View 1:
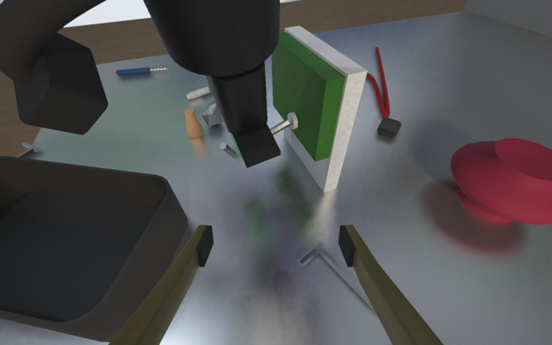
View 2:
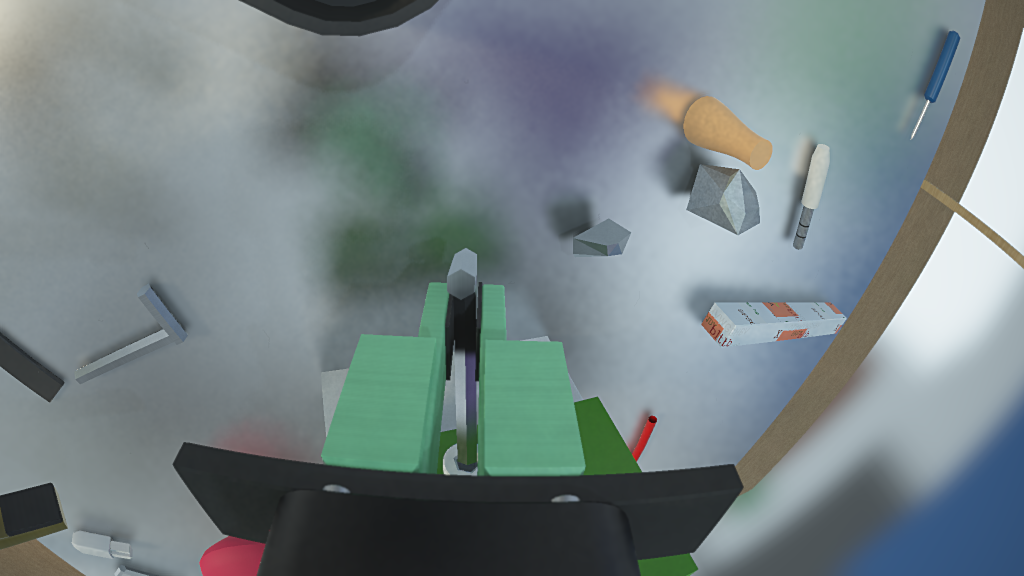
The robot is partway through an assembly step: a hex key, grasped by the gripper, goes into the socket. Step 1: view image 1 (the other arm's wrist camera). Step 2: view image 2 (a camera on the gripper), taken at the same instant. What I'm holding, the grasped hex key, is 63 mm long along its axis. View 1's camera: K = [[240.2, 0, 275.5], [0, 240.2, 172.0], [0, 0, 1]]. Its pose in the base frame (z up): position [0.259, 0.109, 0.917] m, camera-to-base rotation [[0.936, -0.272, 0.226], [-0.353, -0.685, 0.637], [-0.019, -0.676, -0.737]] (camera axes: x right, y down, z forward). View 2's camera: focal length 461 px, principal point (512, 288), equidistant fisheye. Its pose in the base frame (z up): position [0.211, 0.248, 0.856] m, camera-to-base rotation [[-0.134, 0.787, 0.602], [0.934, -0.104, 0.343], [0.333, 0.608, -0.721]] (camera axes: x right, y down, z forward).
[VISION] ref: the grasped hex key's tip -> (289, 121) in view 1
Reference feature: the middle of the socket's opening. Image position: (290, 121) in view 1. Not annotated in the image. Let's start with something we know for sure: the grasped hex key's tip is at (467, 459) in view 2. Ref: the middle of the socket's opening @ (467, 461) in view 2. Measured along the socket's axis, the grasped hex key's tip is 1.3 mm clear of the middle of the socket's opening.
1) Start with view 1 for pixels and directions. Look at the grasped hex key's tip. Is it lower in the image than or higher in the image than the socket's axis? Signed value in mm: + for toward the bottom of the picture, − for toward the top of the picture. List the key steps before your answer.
Tip at (289, 121), socket at (290, 121)
Gap along the axis ≈ 1.3 mm
Pushed straight in, it lands at (290, 121)
Its miss has a component of 0.0 px toward the top of the picture
Scale that way ≈ 1.12 px/mm
Offset = 0.0 / 1.12 = 0.0 mm
=> 0.0

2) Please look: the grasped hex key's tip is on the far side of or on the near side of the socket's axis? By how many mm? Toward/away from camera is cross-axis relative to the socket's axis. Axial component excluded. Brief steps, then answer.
View 1: tip at (289, 121), socket at (290, 121)
View 2: tip at (467, 459), socket at (467, 461)
Let g be the gap along the axis, d the offset away from view 1's camera, and s the offset downward in view 1
s ≈ 0.0 mm
In view 1 it looks 1.2 mm out along the axis: 0.94 g + 0.35 d = 1.2
In view 2 it looks 0.6 mm out along the axis: 0.5 g + 0.73 d + 0.46 s = 0.6
Solving: g = 1.3 mm, d = -0.1 mm
=> Near side, 0.1 mm

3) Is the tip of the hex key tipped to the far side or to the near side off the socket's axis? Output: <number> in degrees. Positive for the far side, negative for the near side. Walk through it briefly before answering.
If it were straight, the hex key would be seen about 70° from end-on
It's seen about 87° from end-on
Its tail end leans 87 - 70 = 17° to the far side, so its tip points to the near side
=> -17

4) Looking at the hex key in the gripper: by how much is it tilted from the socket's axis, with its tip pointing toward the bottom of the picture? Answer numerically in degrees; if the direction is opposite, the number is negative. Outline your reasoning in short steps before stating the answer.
Tip at (289, 121)
50 mm back along its center line: (242, 149)
If it were straight, that would be at (235, 135)
The difference has a component of 15.1 px toward the bottom of the picture
At about 1.14 px/mm, that's 15.1 / 1.14 = 13.2 mm
Its tail end leans asin(13.2 / 50) = 15° that way, so its tip points toward the top of the picture
=> -15

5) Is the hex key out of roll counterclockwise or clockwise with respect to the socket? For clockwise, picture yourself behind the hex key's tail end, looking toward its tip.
Clockwise
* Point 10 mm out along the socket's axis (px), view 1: (280, 124)
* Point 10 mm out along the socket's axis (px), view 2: (468, 444)
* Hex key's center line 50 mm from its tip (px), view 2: (465, 299)
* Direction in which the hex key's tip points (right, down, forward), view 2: [-0.03, 0.96, 0.26]
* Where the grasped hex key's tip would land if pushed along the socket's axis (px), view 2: (467, 461)
